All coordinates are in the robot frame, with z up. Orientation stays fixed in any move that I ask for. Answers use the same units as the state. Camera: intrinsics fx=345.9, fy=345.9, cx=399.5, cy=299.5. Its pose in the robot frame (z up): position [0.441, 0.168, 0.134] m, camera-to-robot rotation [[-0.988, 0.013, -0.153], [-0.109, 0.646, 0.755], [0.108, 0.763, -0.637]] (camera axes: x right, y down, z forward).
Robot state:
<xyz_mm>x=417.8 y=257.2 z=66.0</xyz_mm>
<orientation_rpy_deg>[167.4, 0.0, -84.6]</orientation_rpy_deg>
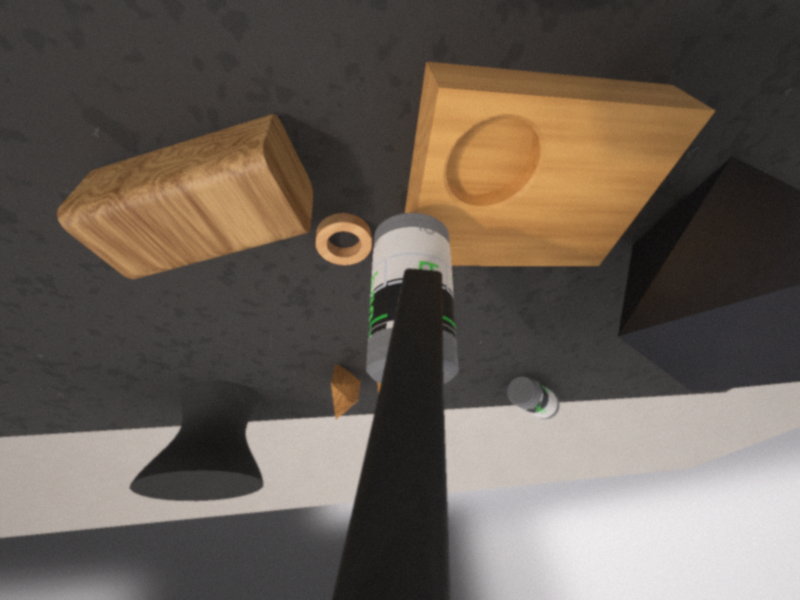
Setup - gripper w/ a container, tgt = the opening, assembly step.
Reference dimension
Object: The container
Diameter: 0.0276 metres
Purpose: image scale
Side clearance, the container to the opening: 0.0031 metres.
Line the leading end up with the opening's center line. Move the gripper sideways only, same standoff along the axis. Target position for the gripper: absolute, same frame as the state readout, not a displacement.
x=389.9 y=234.7 z=66.0
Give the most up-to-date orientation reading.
[167.4, 0.0, -84.6]
